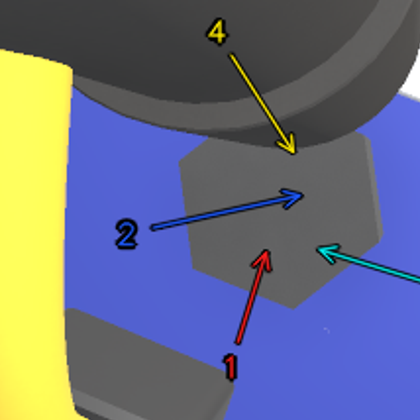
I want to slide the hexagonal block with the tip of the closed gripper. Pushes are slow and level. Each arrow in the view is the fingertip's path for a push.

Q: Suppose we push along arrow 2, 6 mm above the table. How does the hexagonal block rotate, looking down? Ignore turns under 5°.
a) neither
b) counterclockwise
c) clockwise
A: a
